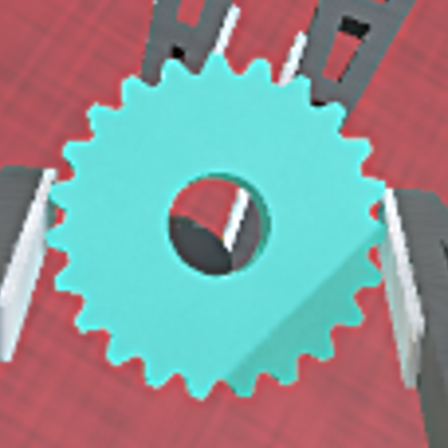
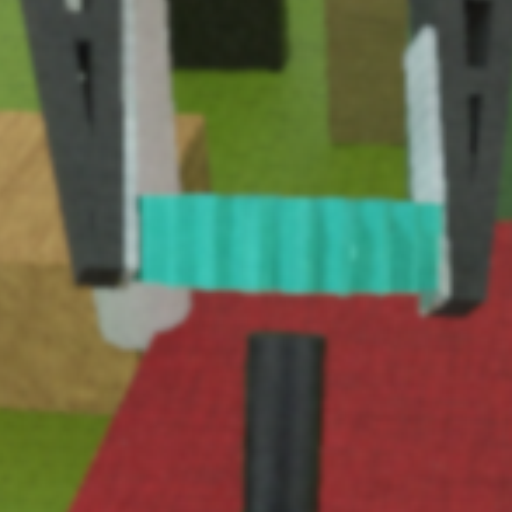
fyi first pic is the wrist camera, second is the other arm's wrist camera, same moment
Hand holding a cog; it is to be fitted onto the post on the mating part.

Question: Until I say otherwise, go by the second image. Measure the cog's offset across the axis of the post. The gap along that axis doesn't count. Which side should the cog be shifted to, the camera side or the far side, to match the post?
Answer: The far side, 5 mm.
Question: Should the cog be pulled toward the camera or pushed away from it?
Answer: pushed
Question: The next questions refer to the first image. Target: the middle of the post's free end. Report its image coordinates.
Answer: x=188, y=267
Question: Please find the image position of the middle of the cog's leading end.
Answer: x=212, y=227
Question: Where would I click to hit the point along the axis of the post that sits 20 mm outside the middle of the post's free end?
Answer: x=200, y=265
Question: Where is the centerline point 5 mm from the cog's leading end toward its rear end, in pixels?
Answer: x=216, y=226
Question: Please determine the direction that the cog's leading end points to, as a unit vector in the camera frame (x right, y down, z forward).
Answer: [-0.07, 0.10, 0.99]
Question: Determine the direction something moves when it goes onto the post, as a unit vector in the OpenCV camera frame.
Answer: [-0.07, 0.10, 0.99]
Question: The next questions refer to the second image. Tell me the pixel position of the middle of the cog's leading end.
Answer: x=282, y=283
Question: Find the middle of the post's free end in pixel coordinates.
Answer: x=286, y=334
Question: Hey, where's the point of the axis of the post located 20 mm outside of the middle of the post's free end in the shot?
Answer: x=291, y=159
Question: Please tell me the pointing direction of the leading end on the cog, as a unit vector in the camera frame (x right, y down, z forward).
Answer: [-0.03, 0.97, 0.26]
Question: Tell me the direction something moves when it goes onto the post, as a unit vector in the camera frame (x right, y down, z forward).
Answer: [-0.03, 0.97, 0.26]
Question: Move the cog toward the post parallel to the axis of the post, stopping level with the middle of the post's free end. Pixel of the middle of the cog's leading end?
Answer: x=281, y=338
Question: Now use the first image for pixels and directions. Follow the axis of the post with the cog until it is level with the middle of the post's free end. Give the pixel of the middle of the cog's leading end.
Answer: x=208, y=229
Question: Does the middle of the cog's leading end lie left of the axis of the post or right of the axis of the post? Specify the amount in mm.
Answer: 2 mm right
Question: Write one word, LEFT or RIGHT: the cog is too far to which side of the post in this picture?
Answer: RIGHT
